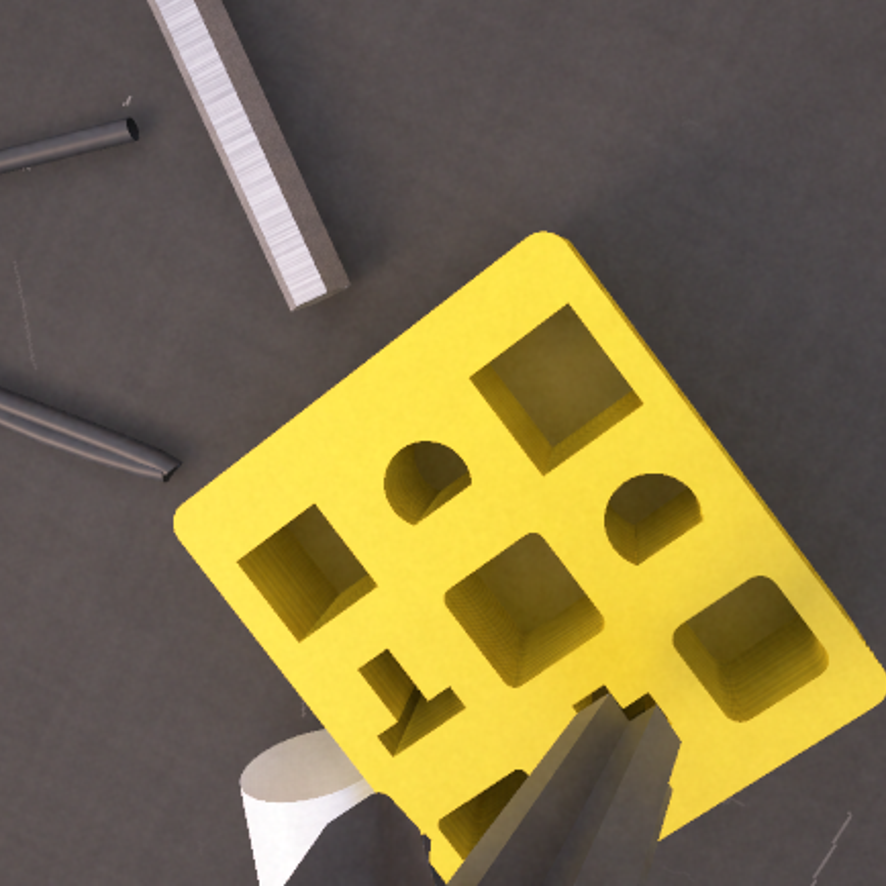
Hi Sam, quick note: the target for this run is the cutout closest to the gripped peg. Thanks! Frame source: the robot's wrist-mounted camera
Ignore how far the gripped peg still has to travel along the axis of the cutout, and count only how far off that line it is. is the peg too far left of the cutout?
no

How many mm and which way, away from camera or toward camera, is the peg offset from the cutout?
4.1 mm toward the camera.

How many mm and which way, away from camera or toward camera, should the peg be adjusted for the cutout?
4.1 mm away from the camera.

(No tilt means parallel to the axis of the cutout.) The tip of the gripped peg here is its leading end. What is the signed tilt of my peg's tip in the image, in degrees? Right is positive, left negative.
8°

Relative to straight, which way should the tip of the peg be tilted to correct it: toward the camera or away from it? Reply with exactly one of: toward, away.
toward

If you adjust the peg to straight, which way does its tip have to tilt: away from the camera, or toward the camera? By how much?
Toward the camera, 12 degrees

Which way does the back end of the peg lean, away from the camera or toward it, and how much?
Toward the camera, 12 degrees.
